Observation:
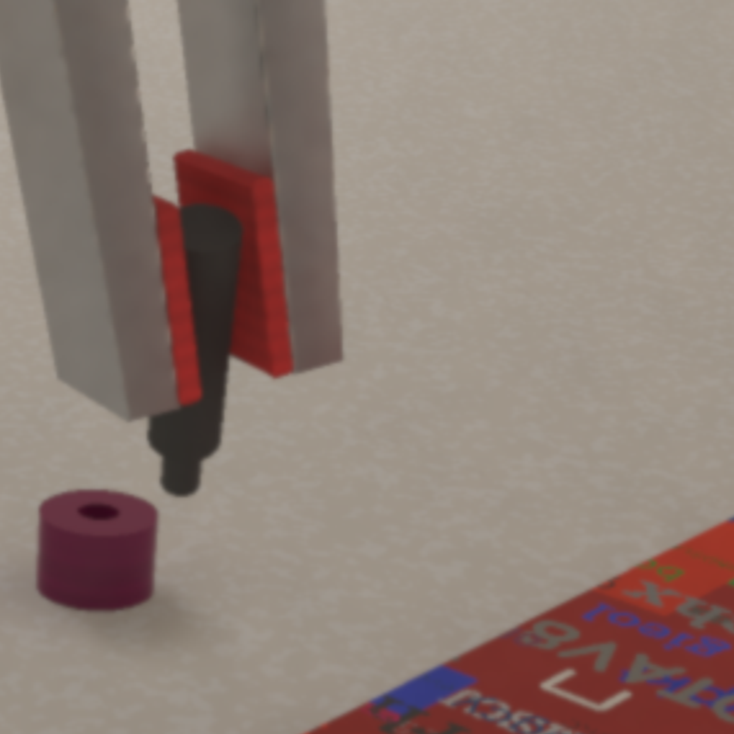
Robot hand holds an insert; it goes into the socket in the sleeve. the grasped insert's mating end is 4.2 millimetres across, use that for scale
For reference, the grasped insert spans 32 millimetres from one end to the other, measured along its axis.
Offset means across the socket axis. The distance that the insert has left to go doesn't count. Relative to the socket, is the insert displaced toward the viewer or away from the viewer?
Toward the viewer
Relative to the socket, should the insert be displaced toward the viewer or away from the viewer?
Away from the viewer
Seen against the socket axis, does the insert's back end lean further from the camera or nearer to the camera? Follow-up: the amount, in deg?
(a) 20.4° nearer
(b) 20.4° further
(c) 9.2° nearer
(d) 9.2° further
a
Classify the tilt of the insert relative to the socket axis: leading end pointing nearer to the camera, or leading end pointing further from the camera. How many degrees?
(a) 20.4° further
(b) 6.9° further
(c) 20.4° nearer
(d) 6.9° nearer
a
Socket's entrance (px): [98, 511]
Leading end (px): [180, 484]
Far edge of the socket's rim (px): [99, 503]
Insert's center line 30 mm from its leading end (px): [201, 245]
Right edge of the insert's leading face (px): [200, 485]
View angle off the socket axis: 67.5°
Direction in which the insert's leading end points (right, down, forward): [-0.02, 0.69, 0.73]
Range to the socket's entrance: 26.8 cm
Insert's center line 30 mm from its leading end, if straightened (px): [200, 196]
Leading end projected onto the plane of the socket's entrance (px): [173, 576]
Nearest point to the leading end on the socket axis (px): [103, 423]
